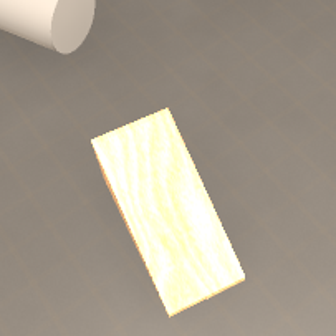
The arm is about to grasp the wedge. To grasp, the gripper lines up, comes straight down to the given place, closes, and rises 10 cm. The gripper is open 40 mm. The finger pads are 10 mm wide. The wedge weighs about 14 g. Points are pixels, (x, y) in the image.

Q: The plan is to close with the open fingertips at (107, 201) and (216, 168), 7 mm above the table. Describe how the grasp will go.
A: It's held firmly, and lifts cleanly.
